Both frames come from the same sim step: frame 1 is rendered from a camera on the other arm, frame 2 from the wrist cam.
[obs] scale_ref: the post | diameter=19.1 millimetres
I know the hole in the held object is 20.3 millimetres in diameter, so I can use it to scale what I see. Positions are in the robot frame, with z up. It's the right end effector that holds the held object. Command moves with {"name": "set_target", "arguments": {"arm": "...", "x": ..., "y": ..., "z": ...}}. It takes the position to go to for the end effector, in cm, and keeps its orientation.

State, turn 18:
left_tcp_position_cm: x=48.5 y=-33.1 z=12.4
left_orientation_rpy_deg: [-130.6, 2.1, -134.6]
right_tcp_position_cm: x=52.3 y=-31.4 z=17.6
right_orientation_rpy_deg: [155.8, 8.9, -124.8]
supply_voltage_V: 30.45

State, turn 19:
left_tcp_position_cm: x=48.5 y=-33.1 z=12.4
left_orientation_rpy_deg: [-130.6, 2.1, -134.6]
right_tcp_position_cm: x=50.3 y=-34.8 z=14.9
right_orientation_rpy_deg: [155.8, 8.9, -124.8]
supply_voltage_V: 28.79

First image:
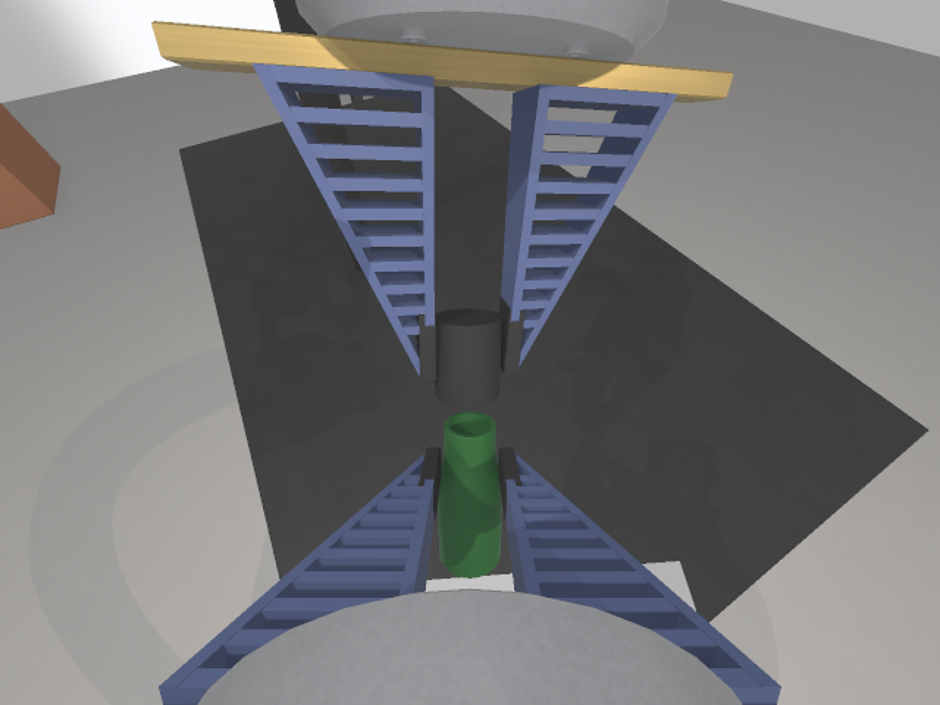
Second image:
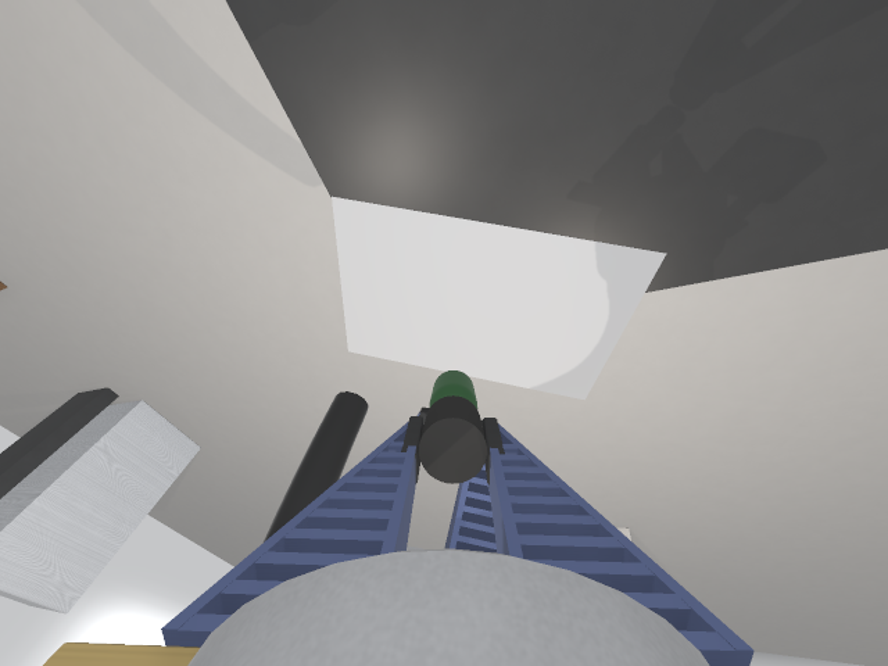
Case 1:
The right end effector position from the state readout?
x=50.3 y=-34.8 z=14.9
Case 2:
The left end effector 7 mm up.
{"name": "set_target", "arguments": {"arm": "left", "x": 48.5, "y": -33.1, "z": 13.1}}
